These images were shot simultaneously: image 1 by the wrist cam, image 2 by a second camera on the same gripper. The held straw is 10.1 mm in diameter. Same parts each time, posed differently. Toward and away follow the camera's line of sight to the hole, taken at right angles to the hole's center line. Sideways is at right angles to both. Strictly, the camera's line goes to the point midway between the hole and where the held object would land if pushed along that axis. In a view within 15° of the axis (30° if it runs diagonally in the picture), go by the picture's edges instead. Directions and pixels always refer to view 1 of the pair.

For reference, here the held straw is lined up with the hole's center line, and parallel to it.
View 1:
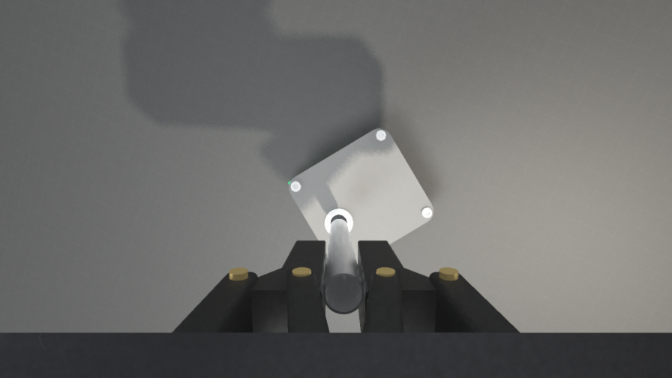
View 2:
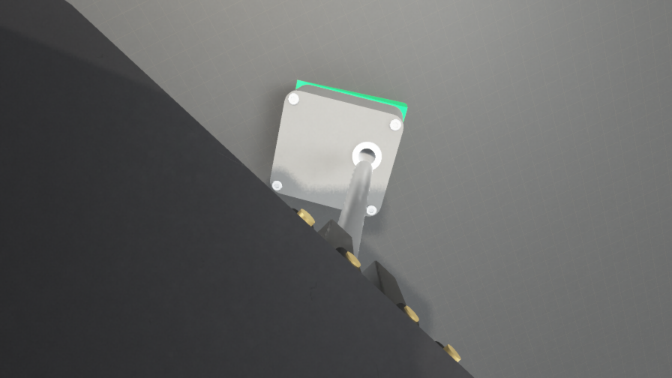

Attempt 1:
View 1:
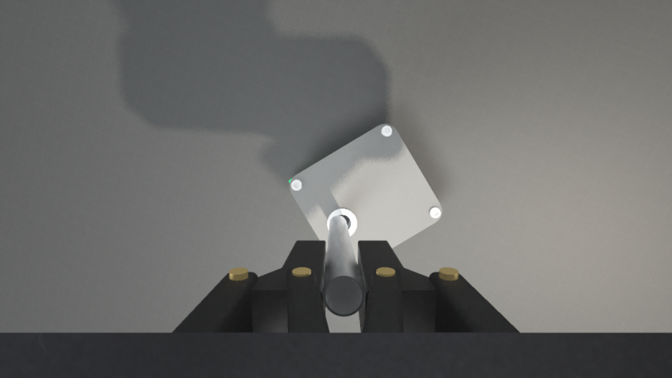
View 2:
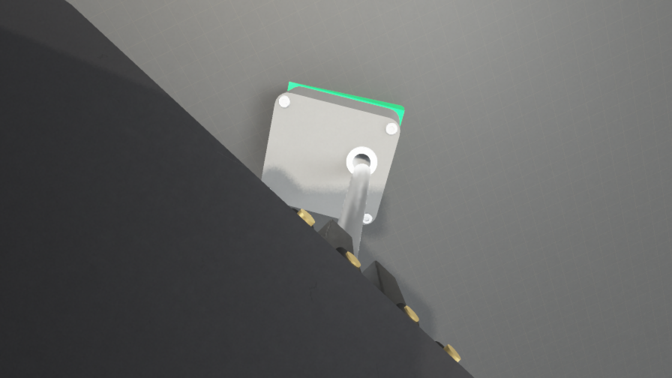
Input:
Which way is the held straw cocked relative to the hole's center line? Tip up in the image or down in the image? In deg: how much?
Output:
0.7° up

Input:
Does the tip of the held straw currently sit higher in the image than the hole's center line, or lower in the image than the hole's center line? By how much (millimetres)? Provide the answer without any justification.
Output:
1 mm higher

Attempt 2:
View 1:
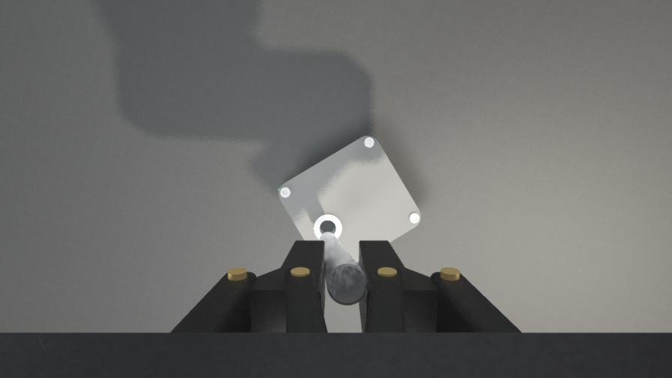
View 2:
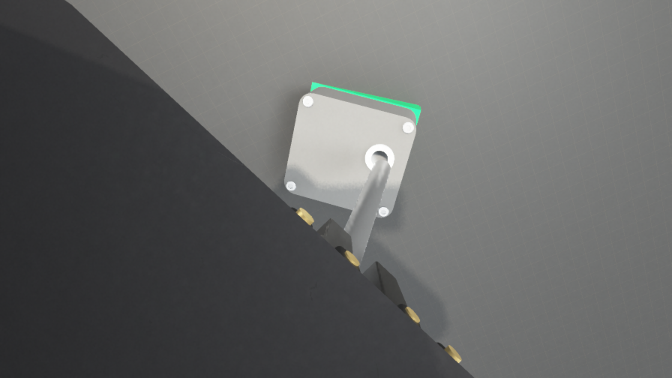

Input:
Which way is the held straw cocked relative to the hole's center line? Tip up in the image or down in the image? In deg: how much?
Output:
2.0° down

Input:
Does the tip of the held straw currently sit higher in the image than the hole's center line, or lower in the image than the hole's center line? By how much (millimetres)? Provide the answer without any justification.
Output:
5 mm lower

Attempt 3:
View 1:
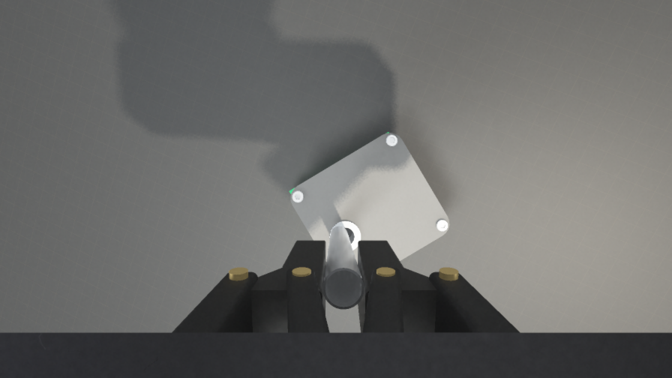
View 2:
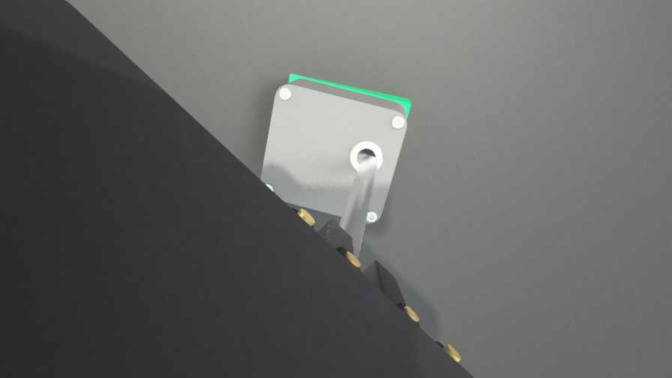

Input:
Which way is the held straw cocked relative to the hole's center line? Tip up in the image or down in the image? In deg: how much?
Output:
2.1° down

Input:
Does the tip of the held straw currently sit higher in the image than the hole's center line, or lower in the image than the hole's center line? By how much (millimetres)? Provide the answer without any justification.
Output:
1 mm higher

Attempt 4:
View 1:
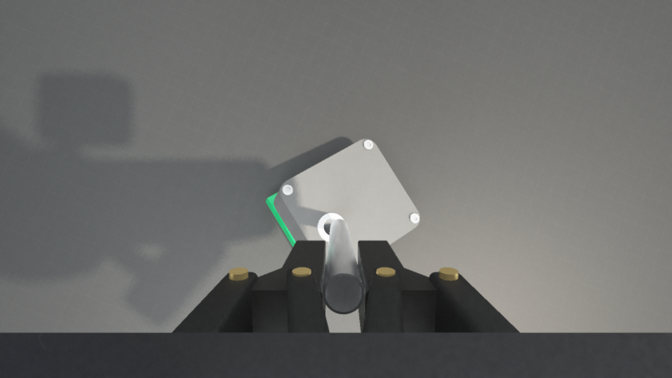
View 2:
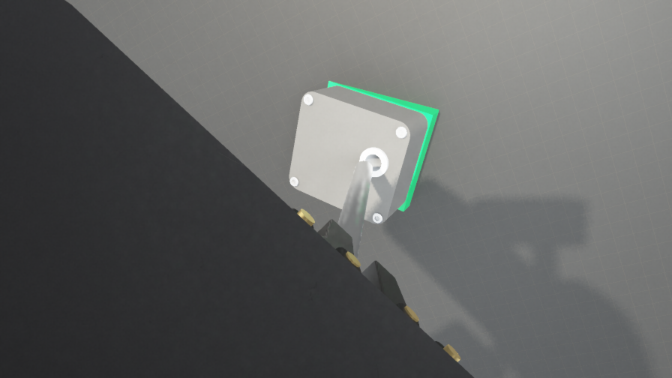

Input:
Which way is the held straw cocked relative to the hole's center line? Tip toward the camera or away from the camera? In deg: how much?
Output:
20.3° away

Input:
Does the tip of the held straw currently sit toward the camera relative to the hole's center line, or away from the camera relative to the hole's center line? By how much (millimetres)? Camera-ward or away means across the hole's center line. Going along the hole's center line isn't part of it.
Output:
2 mm toward

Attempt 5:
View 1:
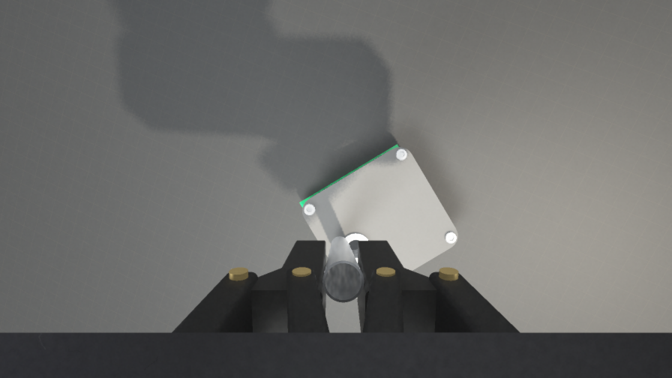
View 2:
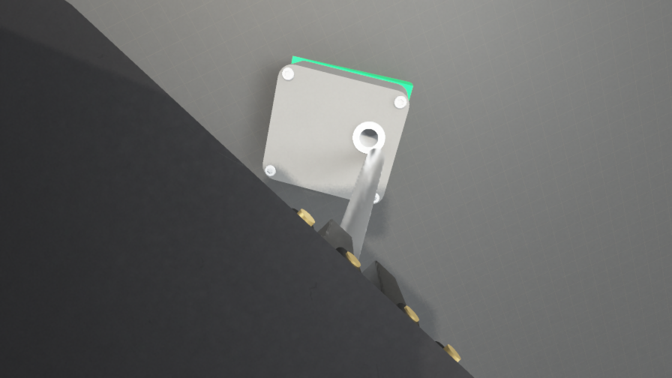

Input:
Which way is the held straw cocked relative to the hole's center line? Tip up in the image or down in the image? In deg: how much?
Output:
5.1° down

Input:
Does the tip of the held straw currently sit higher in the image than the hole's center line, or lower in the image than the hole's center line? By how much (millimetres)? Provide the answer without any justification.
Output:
3 mm higher
